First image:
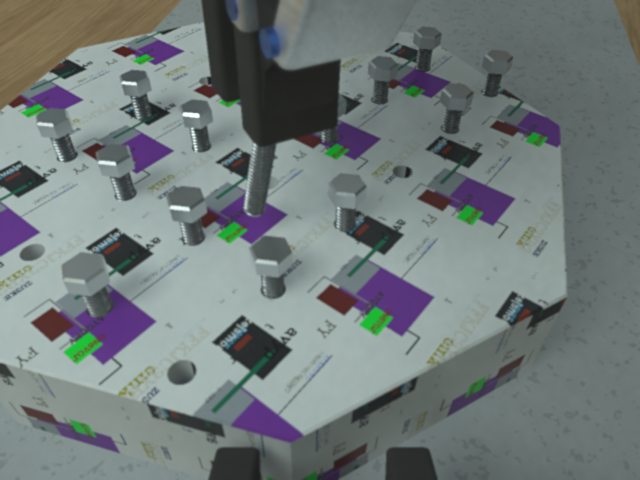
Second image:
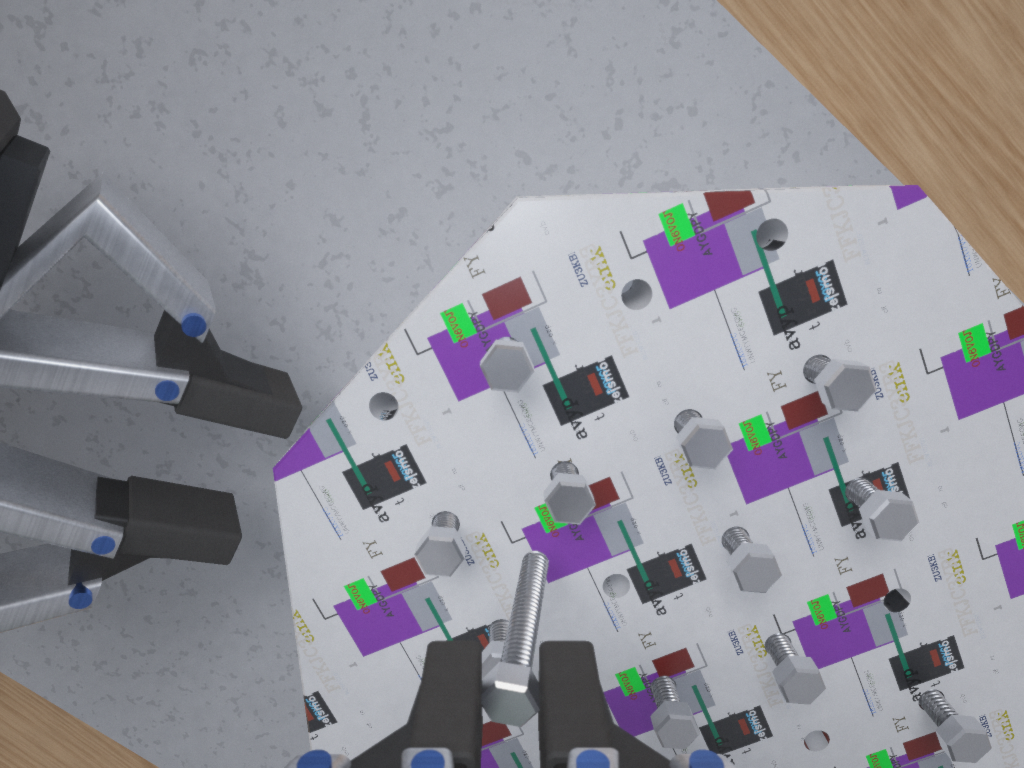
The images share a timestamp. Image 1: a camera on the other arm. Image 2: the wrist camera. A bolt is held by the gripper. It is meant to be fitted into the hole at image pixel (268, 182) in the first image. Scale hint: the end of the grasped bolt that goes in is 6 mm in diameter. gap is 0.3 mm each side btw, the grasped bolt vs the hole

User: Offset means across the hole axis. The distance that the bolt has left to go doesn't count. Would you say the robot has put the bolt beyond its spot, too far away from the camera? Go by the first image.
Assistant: No

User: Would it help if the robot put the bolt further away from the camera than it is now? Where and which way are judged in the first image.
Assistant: Yes

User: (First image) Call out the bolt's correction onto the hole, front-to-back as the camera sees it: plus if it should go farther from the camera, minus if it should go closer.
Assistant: +22.9 mm

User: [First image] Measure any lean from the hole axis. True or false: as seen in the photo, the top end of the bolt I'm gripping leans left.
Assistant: False

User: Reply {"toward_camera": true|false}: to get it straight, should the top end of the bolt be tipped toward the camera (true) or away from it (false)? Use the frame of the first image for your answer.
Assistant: {"toward_camera": false}

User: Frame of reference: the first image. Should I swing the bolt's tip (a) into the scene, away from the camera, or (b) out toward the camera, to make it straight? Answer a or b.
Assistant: b

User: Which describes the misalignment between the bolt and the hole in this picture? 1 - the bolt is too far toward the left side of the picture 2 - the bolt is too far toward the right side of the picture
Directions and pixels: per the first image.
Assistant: 1

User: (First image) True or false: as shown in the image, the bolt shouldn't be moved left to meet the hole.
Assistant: True
